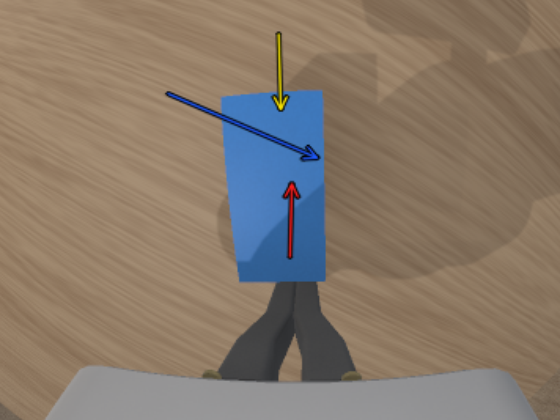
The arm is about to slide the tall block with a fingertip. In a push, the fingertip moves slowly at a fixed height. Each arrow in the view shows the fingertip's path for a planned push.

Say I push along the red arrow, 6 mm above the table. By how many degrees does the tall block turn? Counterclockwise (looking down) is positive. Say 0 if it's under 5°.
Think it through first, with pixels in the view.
The push goes from (289, 257) to (291, 184).
In the view, it goes mostly up.
The center of mass is at (287, 170). Projected to the push's height, it's at (293, 159).
The push's line passes through the center of mass.
Pushing up, through the center of mass, slides it with almost no turn.
Answer: 0
